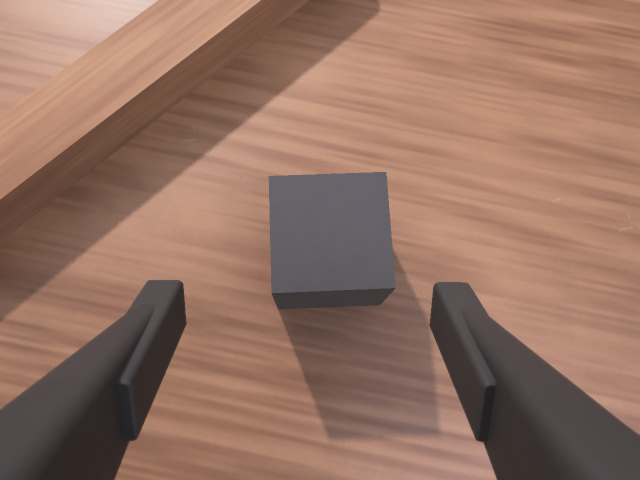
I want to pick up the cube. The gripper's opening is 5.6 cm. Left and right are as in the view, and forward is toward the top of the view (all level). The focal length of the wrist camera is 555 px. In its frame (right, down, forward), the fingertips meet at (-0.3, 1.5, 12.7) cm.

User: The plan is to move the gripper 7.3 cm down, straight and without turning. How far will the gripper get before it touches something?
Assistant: About 6.9 cm
